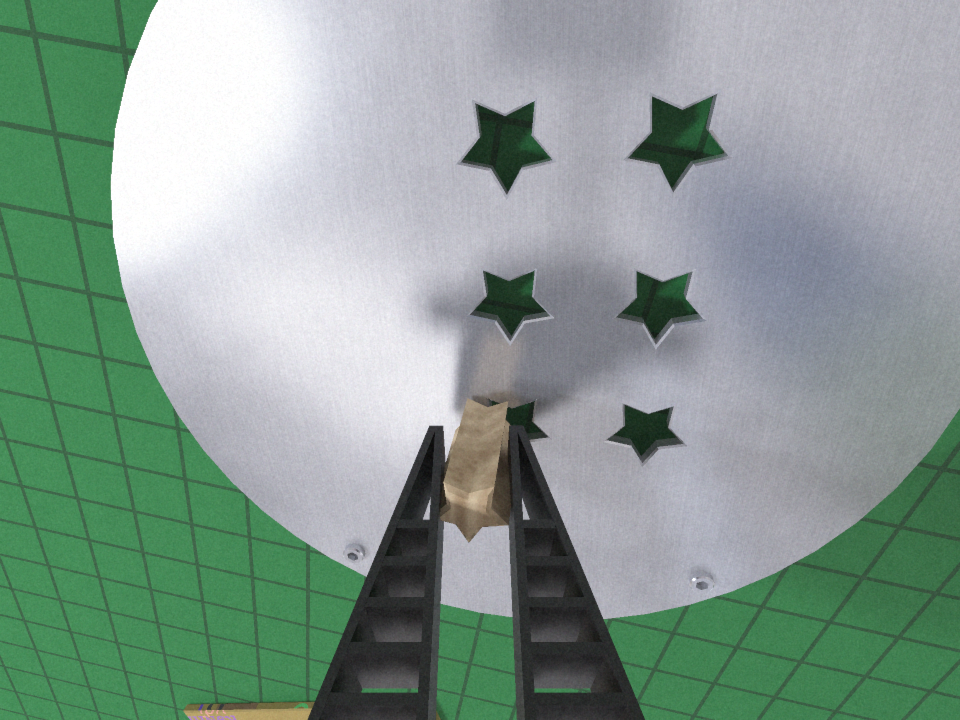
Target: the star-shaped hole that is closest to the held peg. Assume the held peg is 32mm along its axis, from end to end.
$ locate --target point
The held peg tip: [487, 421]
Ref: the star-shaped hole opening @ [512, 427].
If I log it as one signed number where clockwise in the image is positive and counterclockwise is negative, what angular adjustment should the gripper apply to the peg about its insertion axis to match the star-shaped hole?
-3°
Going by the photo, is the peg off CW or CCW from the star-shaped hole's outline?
It's off 3° CW.
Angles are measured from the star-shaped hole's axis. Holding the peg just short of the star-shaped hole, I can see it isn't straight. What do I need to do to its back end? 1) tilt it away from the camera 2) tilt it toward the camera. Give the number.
1
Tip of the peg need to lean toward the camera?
Yes
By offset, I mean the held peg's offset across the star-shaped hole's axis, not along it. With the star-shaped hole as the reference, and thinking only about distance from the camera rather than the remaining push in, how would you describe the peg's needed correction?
Further from the camera
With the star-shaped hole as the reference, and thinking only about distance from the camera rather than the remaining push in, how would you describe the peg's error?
Closer to the camera than the target
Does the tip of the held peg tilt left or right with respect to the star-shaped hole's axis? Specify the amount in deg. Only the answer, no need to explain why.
0°
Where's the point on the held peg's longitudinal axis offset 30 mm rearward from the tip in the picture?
[469, 508]
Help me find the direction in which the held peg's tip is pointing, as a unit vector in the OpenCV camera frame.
[0.13, -0.45, 0.88]
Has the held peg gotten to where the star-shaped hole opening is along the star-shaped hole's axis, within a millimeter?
Yes
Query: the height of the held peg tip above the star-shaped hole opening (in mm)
0.4 mm
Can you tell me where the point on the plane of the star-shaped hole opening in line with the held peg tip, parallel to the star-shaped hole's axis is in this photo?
[488, 420]
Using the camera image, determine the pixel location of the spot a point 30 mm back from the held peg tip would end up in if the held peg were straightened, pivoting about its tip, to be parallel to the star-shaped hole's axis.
[467, 512]
